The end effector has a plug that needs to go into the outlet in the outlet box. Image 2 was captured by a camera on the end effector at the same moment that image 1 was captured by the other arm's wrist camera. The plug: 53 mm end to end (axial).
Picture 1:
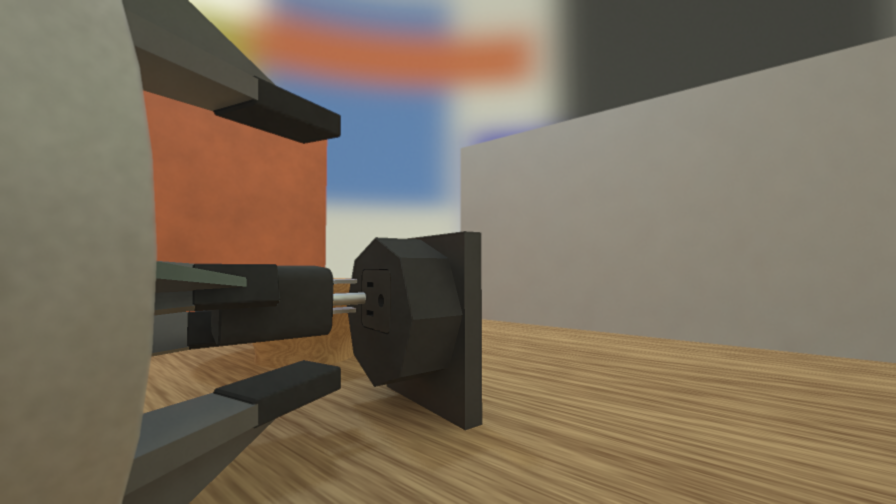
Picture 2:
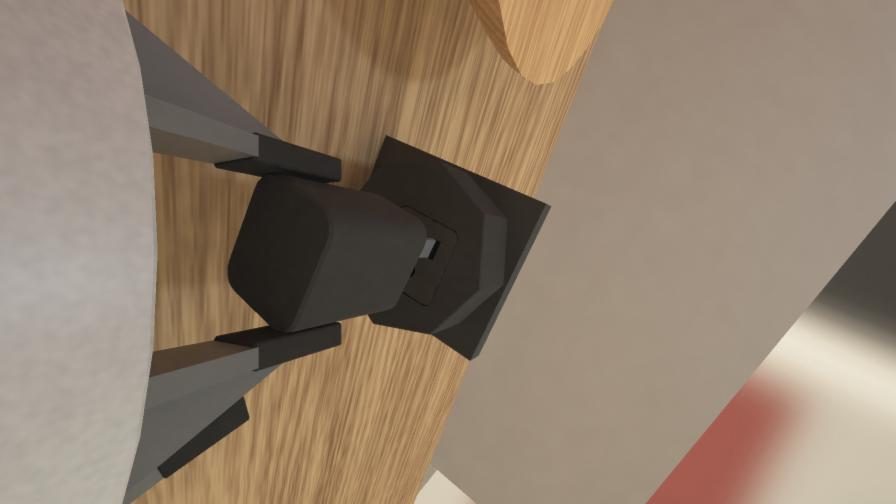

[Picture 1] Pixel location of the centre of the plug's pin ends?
[359, 296]
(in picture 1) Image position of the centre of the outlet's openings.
[375, 299]
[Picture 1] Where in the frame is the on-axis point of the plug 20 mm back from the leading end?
[311, 298]
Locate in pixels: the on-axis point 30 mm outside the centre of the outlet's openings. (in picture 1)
[304, 303]
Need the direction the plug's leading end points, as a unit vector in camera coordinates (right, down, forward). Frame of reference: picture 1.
[0.81, 0.02, 0.59]
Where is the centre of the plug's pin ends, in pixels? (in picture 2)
[410, 251]
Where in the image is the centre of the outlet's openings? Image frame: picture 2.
[414, 255]
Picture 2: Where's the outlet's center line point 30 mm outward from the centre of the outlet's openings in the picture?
[358, 255]
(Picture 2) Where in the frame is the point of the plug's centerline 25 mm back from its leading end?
[361, 251]
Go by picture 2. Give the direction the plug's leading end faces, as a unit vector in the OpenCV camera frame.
[0.46, 0.00, 0.89]
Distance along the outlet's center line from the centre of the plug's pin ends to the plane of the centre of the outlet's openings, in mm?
6.6 mm
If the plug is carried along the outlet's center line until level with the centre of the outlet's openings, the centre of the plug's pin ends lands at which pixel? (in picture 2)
[420, 251]
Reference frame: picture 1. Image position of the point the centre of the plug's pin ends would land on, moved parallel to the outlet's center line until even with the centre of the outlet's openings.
[373, 295]
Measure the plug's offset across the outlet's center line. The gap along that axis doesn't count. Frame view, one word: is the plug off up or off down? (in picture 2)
up
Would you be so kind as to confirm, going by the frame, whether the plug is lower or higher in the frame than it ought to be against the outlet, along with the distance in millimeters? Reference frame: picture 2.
Higher, 1.1 mm
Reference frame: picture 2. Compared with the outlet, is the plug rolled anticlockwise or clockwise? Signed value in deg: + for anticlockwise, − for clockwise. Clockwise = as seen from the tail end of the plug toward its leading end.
-3.2
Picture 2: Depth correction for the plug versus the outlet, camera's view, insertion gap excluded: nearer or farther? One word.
farther
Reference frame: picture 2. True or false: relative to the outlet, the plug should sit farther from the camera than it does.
True
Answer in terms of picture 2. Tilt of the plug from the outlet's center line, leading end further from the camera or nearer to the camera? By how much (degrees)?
0.0°
